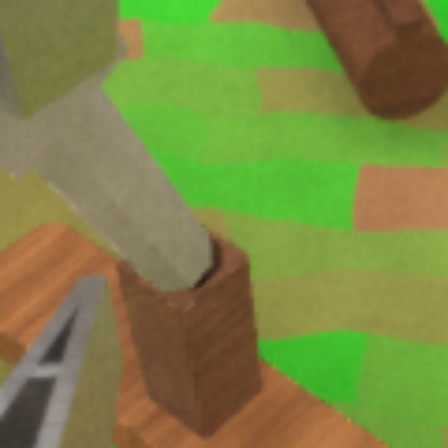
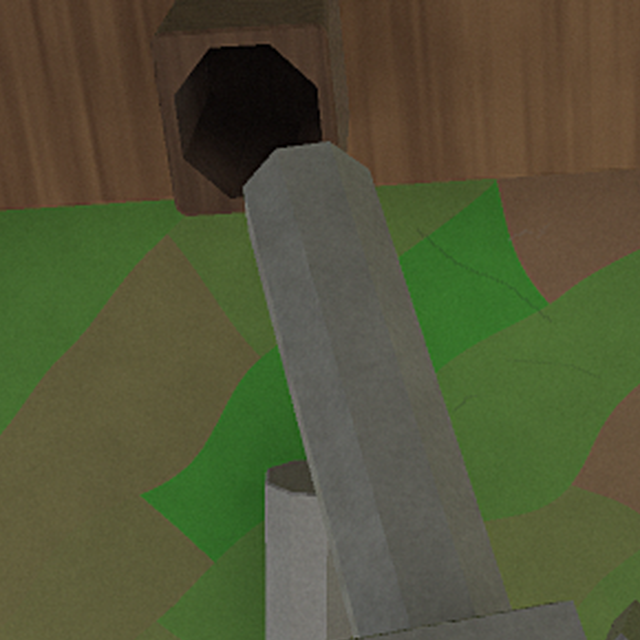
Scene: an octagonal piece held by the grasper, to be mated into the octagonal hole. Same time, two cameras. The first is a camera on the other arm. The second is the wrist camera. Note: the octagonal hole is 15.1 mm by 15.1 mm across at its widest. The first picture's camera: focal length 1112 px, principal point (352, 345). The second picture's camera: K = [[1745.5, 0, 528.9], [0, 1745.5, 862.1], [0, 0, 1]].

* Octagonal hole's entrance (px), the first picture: (181, 259)
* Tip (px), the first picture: (174, 255)
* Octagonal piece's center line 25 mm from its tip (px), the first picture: (129, 203)
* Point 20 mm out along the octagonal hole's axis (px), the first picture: (167, 180)
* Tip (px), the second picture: (307, 199)
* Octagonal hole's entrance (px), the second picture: (249, 122)
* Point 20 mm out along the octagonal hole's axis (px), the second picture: (236, 166)
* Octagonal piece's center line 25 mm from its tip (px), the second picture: (354, 359)
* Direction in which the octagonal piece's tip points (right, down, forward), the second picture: [-0.25, -0.82, 0.52]
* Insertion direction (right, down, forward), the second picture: [-0.07, -0.56, 0.82]
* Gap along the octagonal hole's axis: 10.0 mm
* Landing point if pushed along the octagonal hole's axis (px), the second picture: (311, 176)
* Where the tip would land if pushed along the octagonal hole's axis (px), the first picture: (181, 292)

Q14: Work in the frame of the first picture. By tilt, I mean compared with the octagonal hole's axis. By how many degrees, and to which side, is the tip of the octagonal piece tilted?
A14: 12° to the right

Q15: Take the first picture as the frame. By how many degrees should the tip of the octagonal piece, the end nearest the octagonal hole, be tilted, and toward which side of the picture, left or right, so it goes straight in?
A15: 12° to the left

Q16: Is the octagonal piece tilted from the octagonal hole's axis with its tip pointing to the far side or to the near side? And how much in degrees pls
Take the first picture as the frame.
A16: 22° to the far side

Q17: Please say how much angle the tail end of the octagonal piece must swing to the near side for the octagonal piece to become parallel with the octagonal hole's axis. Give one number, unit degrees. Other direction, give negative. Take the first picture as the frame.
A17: -22

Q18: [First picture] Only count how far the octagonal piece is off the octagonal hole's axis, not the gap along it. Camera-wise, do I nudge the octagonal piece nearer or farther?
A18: farther
